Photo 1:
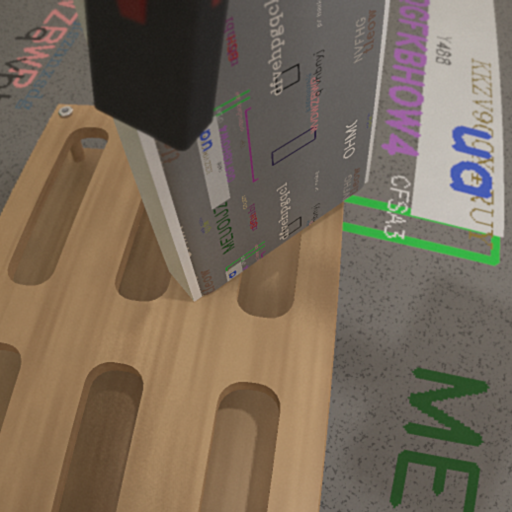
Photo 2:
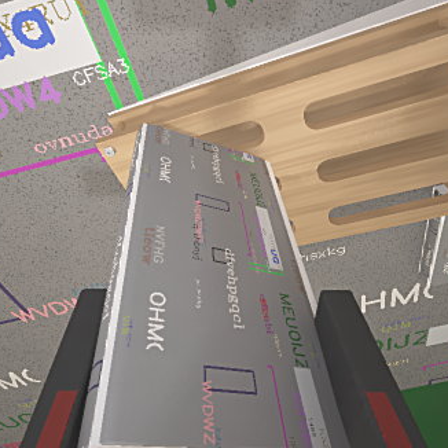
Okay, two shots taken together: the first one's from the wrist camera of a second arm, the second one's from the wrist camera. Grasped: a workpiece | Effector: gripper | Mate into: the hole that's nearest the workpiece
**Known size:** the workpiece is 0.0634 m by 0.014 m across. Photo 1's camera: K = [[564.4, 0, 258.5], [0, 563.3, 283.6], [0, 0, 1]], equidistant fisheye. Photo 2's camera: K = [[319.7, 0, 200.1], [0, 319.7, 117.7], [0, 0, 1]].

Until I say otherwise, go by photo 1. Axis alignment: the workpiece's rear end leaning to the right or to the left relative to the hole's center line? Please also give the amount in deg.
Left, 5°
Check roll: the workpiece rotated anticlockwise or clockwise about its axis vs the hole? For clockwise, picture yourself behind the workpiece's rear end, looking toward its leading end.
Clockwise
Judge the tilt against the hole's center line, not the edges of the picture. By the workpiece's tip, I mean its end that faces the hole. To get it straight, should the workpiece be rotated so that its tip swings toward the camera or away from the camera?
Toward the camera
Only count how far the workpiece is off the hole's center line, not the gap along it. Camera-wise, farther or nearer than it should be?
Nearer
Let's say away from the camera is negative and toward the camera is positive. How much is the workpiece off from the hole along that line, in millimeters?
+3.6 mm
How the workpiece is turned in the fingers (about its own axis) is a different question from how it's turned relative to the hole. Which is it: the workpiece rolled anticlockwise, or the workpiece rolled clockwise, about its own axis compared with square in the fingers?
Clockwise
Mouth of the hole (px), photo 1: [276, 220]
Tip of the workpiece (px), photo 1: [274, 222]
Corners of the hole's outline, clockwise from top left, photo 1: [264, 141], [311, 146], [291, 320], [232, 313]
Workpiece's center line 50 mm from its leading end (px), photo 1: [264, 84]
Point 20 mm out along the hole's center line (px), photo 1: [280, 172]
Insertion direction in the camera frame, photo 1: [-0.02, 0.53, 0.85]
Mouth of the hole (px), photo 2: [196, 150]
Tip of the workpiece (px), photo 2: [203, 152]
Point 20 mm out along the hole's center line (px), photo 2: [194, 179]
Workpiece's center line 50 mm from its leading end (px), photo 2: [212, 252]
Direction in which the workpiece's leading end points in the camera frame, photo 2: [-0.05, -0.57, 0.82]
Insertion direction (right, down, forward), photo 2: [0.03, -0.53, 0.85]
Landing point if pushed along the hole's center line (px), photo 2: [204, 148]
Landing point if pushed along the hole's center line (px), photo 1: [274, 229]
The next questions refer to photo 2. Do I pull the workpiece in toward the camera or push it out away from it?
Push it out away from the camera, 1.1 mm.
